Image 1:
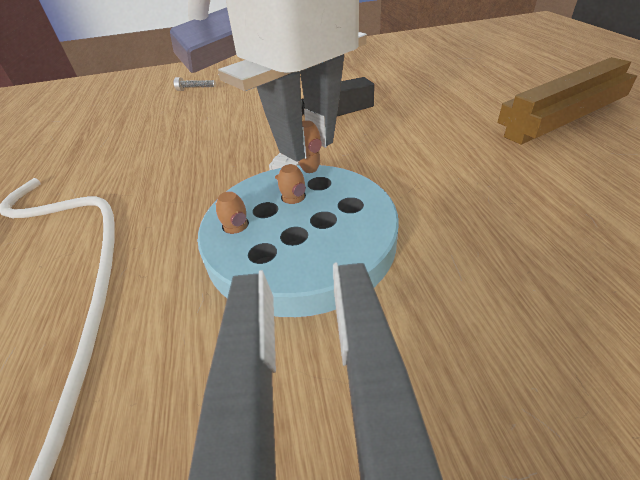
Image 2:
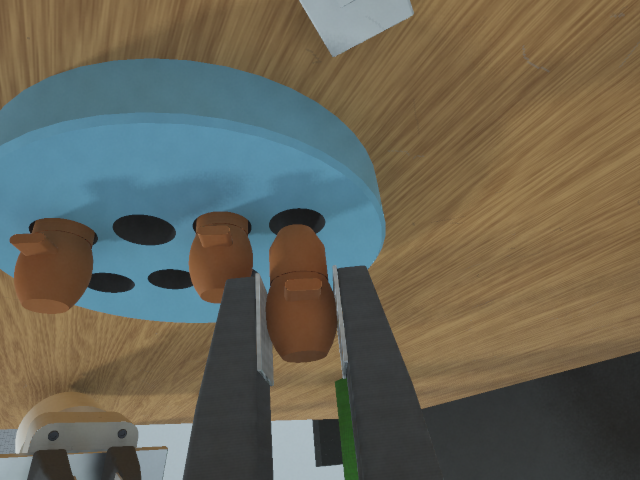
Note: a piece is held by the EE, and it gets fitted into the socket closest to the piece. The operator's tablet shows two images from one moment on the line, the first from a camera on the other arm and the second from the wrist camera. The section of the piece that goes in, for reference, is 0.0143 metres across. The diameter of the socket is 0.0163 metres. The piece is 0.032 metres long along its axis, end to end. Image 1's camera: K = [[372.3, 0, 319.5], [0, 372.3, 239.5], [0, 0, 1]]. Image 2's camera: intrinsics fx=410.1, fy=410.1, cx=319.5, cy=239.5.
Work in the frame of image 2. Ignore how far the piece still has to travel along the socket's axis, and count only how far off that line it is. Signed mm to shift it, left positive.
-0.6 mm
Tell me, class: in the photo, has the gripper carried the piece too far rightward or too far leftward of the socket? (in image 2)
It has carried it too far leftward.
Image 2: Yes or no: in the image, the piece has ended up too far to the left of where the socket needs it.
Yes
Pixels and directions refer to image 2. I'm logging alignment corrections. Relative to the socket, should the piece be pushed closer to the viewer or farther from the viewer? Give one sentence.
It should be pushed farther from the viewer.
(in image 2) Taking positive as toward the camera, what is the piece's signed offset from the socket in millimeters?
+7.9 mm
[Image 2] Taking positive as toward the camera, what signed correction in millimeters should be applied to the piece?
-7.9 mm
